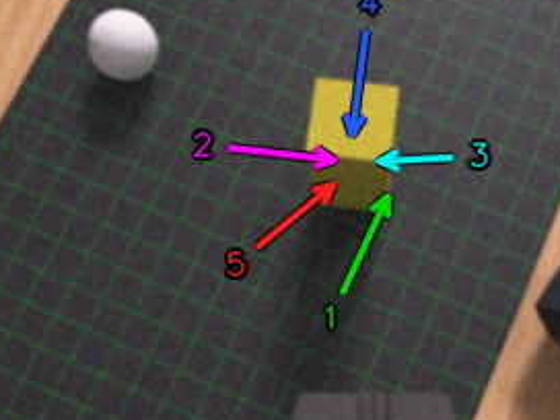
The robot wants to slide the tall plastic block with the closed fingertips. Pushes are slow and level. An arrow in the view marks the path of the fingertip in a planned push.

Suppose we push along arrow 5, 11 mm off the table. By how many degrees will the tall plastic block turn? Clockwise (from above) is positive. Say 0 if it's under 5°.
0

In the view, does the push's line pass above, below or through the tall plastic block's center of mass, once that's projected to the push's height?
Through it

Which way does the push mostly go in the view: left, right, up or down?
right

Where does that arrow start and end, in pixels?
From (258, 246) to (332, 185)
